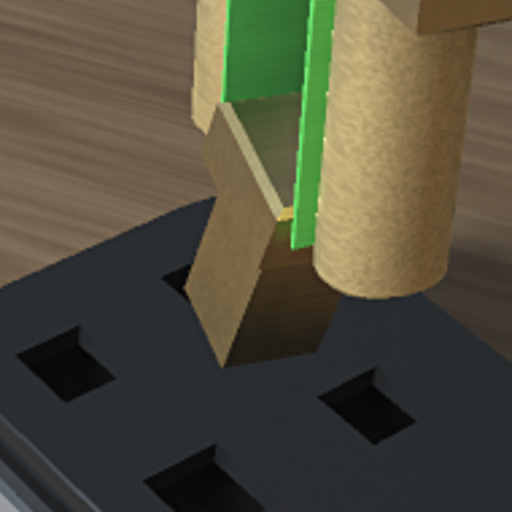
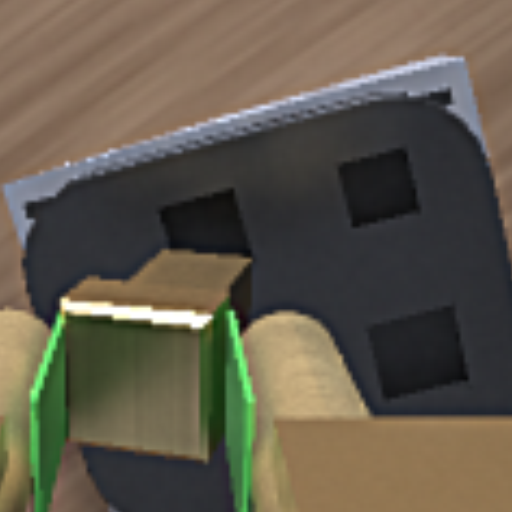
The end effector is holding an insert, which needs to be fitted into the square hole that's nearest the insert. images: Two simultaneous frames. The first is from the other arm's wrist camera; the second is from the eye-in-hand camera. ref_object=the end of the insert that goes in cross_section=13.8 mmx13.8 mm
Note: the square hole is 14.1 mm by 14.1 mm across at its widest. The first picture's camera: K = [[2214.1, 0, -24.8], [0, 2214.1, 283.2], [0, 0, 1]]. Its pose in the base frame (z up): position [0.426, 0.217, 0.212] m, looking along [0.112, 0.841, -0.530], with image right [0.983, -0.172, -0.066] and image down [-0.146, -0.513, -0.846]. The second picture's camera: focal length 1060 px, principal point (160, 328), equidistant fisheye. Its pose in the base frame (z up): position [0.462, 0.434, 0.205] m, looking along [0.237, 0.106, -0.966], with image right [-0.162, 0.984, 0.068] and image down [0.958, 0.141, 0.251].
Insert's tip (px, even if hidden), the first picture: (248, 323)
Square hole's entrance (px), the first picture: (211, 491)
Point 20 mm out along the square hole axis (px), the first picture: (227, 388)
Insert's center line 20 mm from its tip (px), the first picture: (287, 227)
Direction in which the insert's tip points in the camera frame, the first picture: [-0.15, 0.63, 0.76]
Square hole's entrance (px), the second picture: (206, 235)
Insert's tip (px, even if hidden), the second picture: (207, 296)
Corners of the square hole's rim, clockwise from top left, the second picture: (157, 208), (233, 187), (254, 263), (179, 282)
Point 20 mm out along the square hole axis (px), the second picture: (198, 262)
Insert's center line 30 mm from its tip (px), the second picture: (145, 368)
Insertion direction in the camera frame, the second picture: [0.11, -0.30, 0.95]
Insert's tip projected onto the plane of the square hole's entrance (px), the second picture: (218, 252)
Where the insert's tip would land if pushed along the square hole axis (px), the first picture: (223, 476)

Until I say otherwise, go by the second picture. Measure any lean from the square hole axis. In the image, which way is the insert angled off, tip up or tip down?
Tip up

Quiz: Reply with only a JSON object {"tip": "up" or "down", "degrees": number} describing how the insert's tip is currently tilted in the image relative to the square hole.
{"tip": "up", "degrees": 3}

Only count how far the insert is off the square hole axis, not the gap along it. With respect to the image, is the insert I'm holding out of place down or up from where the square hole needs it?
down

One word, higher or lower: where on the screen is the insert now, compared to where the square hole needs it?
lower

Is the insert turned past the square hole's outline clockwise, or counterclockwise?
clockwise

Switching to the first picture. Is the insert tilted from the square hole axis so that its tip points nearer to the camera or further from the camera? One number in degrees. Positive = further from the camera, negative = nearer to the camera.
9

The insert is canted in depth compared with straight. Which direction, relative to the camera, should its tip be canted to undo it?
Toward the camera

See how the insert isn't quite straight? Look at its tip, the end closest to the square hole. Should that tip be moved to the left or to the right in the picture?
Right

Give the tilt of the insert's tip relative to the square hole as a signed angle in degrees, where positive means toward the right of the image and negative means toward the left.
-8°
